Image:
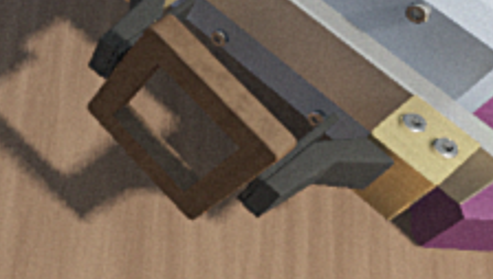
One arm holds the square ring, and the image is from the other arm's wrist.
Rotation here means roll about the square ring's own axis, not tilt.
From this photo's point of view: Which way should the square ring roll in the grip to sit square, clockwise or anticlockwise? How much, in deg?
8° anticlockwise

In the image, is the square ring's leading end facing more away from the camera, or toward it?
toward

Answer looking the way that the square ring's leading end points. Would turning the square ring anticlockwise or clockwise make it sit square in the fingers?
clockwise

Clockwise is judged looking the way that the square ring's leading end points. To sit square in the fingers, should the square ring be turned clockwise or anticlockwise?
clockwise
